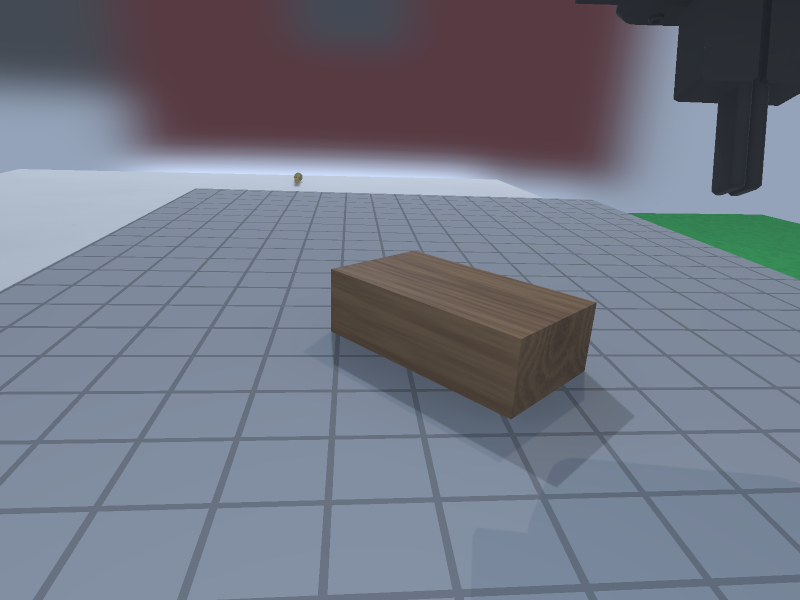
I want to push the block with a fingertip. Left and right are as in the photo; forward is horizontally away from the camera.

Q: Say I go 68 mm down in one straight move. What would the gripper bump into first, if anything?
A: The table
